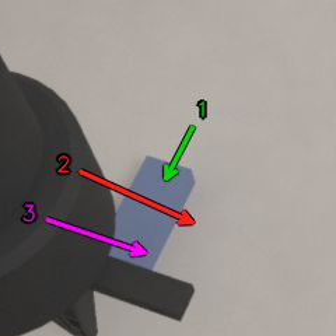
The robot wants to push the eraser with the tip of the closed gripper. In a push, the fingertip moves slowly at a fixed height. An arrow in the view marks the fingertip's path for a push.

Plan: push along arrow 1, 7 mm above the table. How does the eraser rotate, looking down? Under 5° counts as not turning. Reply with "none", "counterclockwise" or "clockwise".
none
